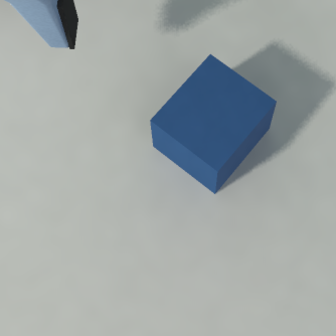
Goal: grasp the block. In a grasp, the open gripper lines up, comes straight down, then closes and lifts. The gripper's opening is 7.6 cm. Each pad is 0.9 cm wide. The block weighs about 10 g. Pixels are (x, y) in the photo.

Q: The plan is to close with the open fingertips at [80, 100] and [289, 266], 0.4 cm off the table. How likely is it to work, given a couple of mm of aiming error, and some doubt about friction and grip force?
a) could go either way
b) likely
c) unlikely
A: a
